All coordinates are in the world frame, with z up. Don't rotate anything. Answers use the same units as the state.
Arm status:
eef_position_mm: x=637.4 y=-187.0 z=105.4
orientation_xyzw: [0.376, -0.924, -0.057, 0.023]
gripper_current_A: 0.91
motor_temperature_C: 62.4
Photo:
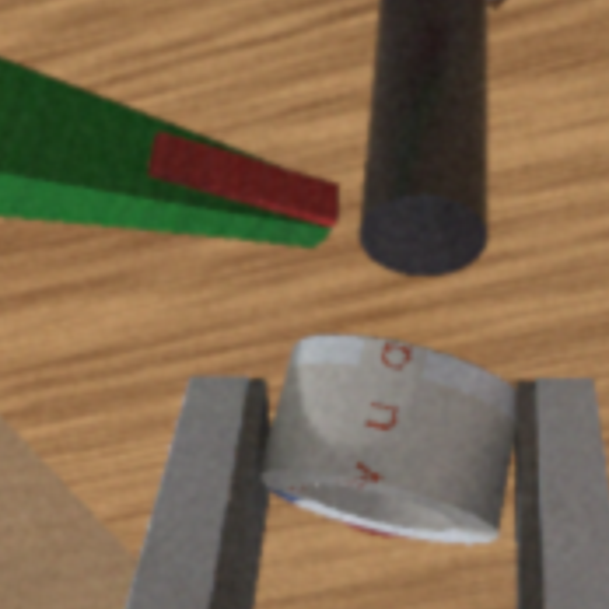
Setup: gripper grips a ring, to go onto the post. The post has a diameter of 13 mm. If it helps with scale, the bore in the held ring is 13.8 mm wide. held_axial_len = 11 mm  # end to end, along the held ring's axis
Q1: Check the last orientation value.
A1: [0.376, -0.924, -0.057, 0.023]
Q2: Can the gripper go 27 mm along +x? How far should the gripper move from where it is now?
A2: x=27.0 y=0.0 z=0.0
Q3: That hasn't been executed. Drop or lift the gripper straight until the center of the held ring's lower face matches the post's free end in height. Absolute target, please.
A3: x=637.4 y=-187.0 z=90.2
